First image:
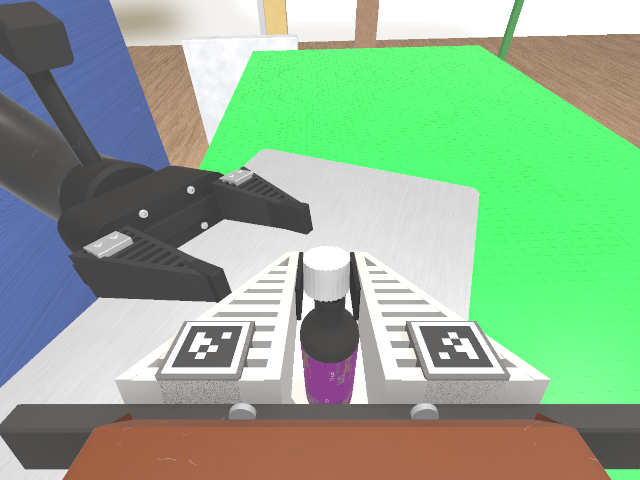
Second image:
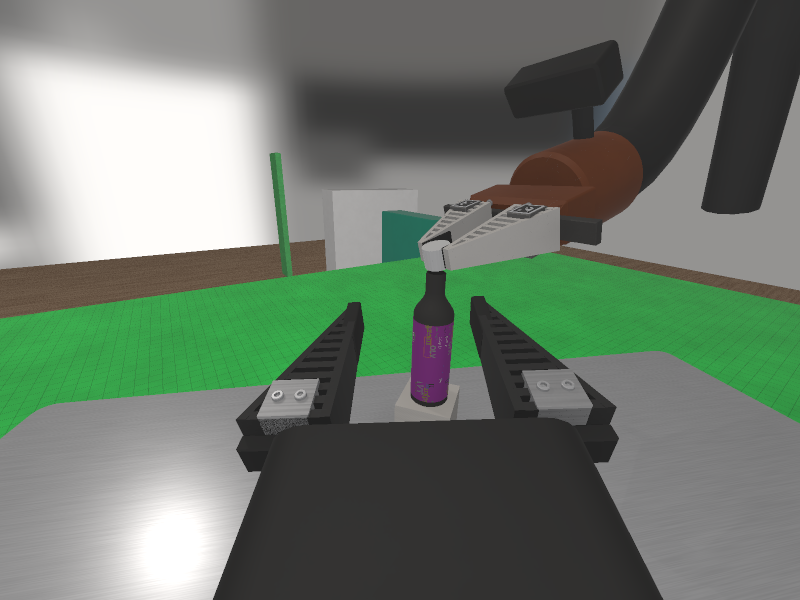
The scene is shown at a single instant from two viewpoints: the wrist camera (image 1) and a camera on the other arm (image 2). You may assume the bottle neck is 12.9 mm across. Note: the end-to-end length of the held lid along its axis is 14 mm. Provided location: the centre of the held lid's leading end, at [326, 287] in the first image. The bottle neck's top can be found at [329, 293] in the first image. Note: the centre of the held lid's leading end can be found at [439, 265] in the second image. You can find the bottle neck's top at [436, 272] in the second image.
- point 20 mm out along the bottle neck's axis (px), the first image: [330, 259]
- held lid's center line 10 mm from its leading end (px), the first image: [326, 265]
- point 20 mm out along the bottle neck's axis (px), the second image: [438, 241]
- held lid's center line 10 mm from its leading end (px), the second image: [436, 250]
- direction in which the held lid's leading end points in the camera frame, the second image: [0.20, 0.85, 0.48]
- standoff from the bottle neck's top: 5.0 mm
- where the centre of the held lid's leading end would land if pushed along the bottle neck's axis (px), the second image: [438, 272]
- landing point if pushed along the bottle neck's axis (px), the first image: [326, 295]

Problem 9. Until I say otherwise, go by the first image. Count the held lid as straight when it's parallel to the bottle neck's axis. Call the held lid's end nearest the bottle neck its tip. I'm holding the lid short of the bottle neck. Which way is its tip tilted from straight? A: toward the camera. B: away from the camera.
A

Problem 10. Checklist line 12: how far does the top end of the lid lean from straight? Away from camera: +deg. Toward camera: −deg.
15°

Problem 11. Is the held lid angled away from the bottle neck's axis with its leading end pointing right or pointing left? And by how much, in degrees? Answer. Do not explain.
0°

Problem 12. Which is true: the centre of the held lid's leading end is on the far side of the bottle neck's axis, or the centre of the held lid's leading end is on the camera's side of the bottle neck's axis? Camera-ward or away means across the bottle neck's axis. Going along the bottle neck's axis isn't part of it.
camera's side

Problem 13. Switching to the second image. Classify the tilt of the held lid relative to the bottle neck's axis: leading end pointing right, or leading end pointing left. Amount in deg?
12° right

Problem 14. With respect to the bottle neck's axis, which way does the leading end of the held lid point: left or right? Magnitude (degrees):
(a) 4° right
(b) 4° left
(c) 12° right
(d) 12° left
c
